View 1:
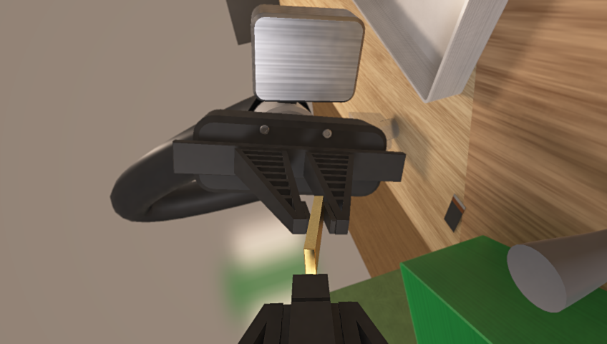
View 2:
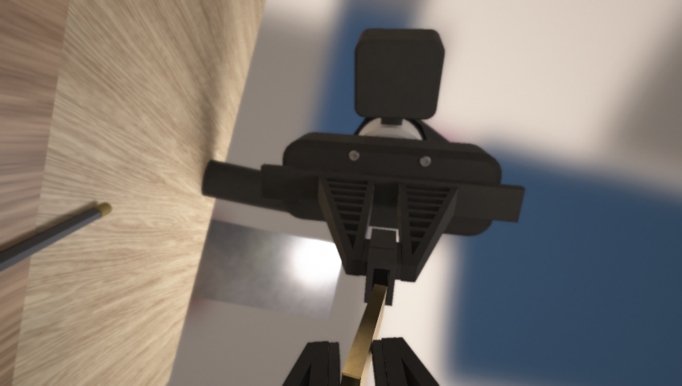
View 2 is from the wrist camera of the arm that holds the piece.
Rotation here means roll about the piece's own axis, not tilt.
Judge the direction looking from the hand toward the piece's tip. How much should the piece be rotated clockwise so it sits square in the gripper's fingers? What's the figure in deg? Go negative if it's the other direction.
-9
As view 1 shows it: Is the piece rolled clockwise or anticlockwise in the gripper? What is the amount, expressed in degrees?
9° anticlockwise
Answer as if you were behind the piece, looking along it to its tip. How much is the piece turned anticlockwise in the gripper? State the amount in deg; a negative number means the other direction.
-9
